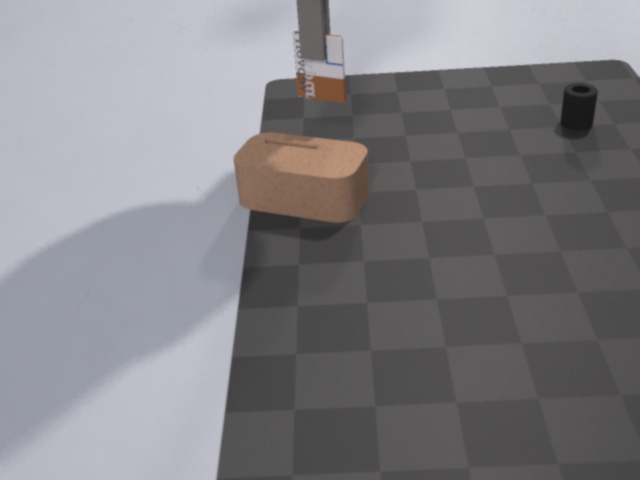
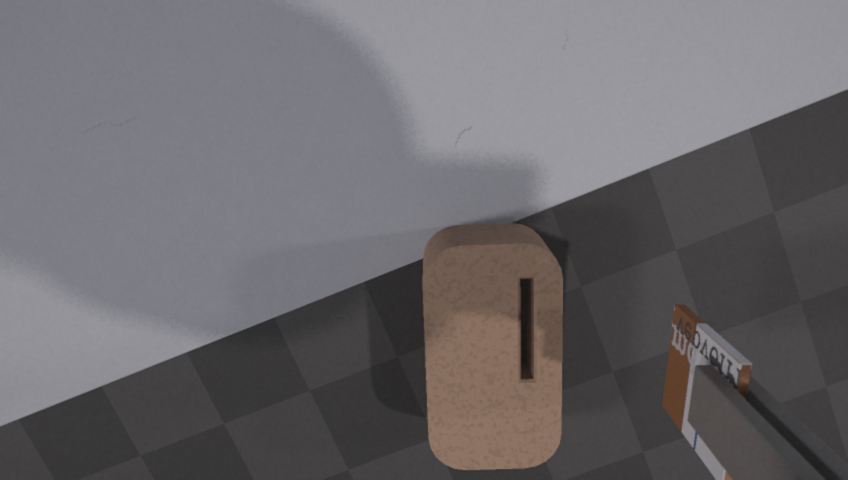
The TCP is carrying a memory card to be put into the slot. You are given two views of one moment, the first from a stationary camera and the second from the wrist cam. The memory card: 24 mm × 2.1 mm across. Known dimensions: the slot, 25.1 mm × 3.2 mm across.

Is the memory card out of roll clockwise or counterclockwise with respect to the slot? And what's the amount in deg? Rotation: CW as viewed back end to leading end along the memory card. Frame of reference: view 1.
Clockwise, 4°

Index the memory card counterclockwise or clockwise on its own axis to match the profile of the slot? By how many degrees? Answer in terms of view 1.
Counterclockwise, 4°
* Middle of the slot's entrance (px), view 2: [527, 330]
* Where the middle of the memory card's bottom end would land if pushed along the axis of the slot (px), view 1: [322, 114]

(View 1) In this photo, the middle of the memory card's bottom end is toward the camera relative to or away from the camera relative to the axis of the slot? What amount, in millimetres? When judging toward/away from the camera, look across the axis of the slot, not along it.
Away, 27.1 mm

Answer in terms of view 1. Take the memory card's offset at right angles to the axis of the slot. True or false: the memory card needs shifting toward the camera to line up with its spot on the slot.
True

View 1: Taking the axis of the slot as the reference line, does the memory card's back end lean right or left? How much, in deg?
0°
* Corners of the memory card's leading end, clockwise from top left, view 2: [674, 303], [684, 304], [671, 405], [661, 404]
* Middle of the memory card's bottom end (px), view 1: [321, 99]
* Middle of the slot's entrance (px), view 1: [291, 143]
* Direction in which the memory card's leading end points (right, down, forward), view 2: [0.01, -0.23, 0.97]
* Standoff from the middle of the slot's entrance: 7.9 mm
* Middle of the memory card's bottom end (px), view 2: [672, 355]
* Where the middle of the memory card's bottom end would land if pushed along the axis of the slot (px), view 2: [660, 341]
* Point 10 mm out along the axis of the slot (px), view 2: [534, 347]
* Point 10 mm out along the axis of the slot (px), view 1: [289, 123]
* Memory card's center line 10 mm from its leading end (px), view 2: [689, 374]
